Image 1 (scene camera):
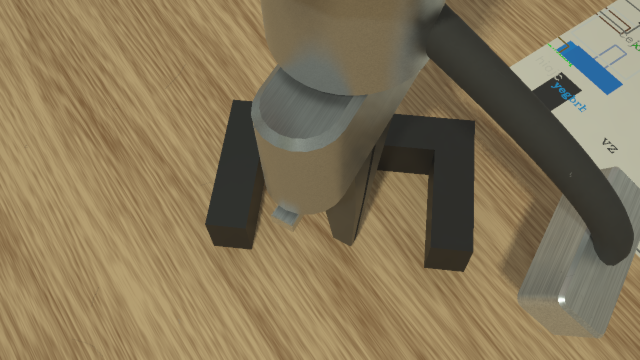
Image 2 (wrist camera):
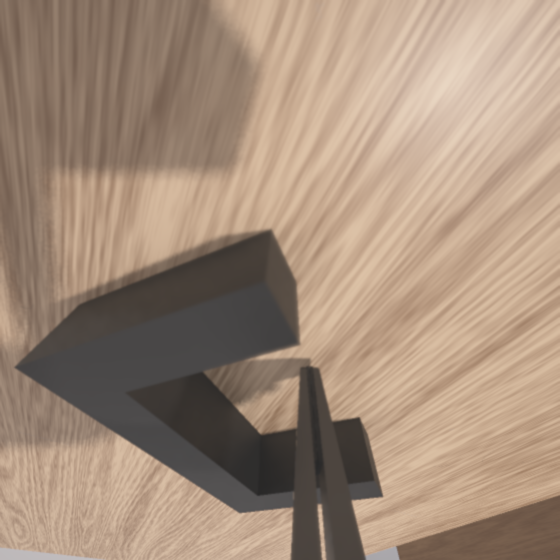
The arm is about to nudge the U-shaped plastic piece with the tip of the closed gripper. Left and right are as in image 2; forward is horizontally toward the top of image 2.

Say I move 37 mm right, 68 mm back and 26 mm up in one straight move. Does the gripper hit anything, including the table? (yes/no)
yes

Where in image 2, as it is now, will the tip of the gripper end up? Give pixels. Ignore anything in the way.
(380, 510)
